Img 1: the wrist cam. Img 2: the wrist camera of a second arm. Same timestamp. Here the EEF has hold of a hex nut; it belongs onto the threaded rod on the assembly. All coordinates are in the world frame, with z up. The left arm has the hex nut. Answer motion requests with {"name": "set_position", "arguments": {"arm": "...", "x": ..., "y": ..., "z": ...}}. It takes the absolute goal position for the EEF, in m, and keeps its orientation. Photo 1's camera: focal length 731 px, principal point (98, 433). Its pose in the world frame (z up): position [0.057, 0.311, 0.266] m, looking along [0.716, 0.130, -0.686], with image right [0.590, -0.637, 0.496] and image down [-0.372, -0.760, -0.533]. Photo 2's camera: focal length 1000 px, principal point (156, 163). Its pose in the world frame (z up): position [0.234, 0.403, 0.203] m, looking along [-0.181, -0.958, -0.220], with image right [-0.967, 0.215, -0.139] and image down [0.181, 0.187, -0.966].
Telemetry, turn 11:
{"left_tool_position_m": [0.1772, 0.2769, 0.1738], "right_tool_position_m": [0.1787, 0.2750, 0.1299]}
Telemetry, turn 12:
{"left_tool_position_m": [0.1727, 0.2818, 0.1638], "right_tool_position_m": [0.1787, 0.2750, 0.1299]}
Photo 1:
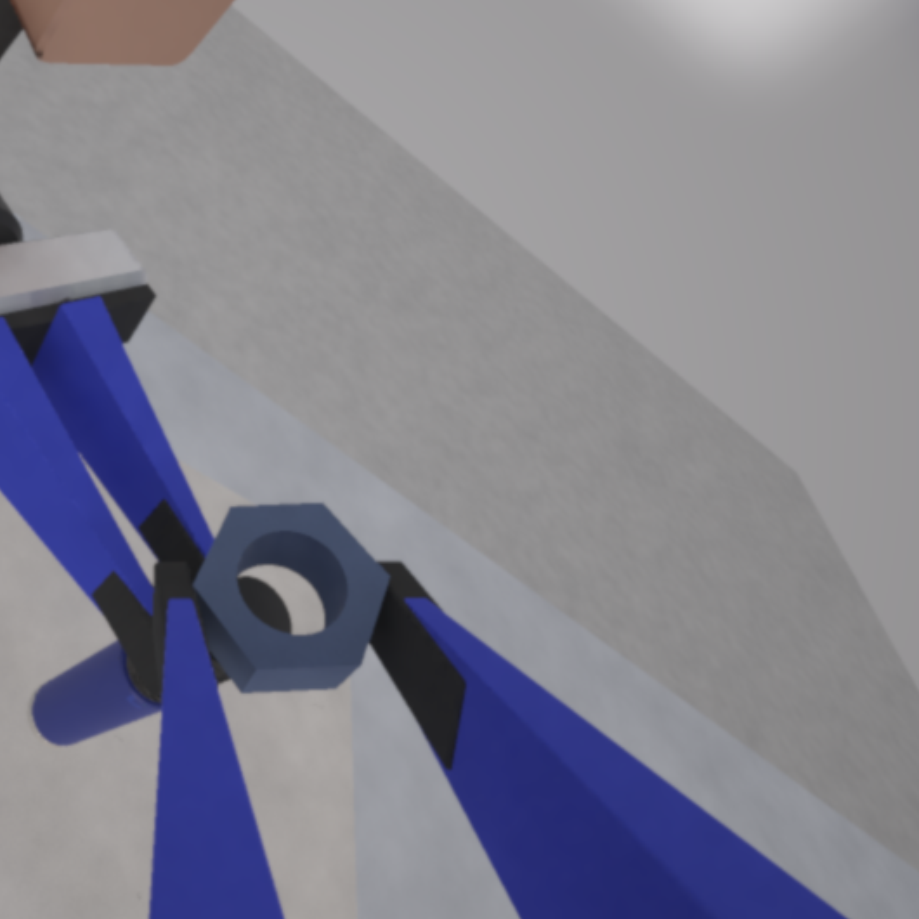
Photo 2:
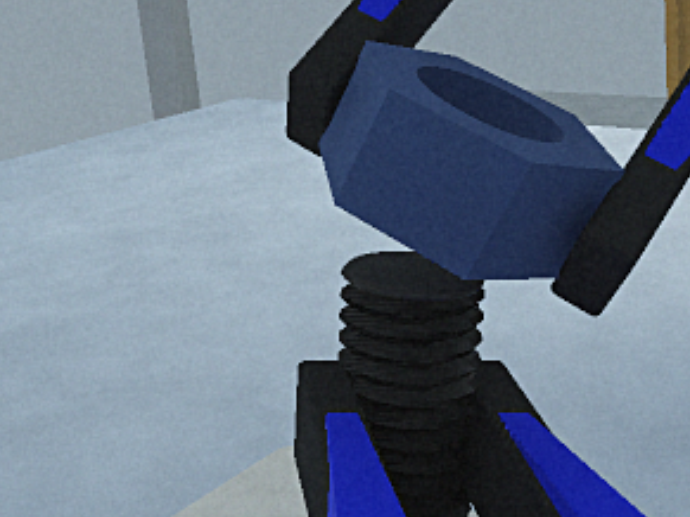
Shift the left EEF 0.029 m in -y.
{"name": "set_position", "arguments": {"arm": "left", "x": 0.1727, "y": 0.2528, "z": 0.1638}}

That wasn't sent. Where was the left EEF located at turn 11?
[0.1772, 0.2769, 0.1738]
